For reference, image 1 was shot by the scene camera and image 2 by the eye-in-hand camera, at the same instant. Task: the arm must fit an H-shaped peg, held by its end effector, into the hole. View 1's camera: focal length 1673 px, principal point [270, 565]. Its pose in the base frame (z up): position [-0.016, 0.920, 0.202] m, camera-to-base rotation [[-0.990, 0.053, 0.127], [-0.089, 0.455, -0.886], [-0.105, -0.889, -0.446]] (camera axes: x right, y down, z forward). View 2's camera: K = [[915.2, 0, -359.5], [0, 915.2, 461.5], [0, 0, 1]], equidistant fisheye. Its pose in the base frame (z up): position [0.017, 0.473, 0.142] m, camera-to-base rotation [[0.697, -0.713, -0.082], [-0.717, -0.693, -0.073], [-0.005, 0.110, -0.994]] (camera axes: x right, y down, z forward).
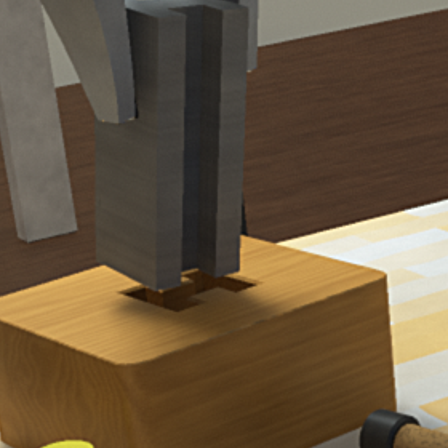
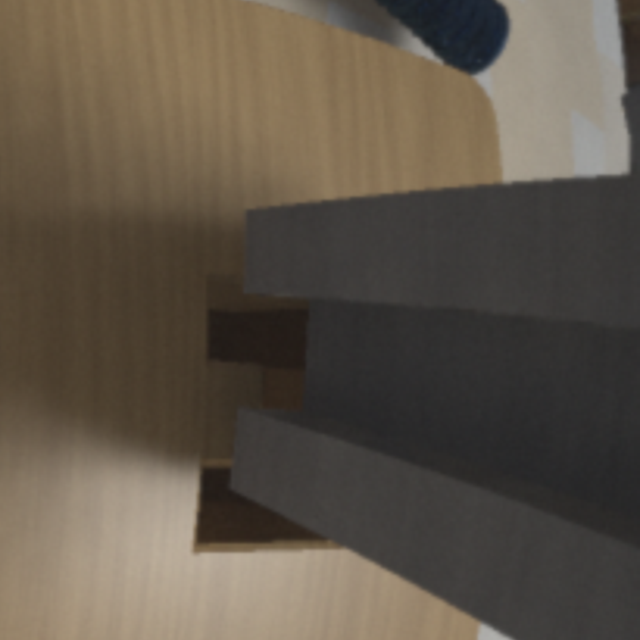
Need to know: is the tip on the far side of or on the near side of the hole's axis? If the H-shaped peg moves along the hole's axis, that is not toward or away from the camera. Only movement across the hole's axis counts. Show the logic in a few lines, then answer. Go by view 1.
View 1: tip at [167, 266], hole at [190, 287]
View 2: tip at [347, 358], hole at [303, 418]
Let g be the gap along the axis, d the offset away from view 1's camera, and s the offset to the right in view 1
s ≈ -6.2 mm
In view 1 it looks 7.4 mm out along the axis: 0.96 g + 0.29 d = 7.4
In view 2 it looks -7.8 mm across the axis (down is positive): 0.51 d + 0.86 s = -7.8
Solving: g = 9.2 mm, d = -4.8 mm
So: near side

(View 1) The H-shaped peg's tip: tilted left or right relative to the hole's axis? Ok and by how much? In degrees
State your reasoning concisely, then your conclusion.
Tip at [167, 266]
50 mm back along its center line: [169, 106]
If it were straight, that would be at [145, 105]
The difference has a component of 23.8 px right
At about 3.33 px/mm, that's 23.8 / 3.33 = 7.1 mm
Its tail end leans asin(7.1 / 50) = 8° that way, so its tip points left
So: left, 8°

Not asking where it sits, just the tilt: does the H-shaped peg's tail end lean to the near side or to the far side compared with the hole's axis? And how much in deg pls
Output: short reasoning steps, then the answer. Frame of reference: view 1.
If it were straight, the H-shaped peg would be seen about 74° from end-on
It's seen about 71° from end-on
Its tail end leans 74 - 71 = 3° to the near side, so its tip points to the far side
So: near side, 3°
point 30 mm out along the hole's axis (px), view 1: [177, 194]
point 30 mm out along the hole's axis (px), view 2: [471, 439]
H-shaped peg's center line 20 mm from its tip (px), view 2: [450, 377]
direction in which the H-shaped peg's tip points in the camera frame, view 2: [0.14, -0.19, 0.97]
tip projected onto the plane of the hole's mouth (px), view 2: [302, 357]
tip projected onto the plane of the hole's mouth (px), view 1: [171, 294]
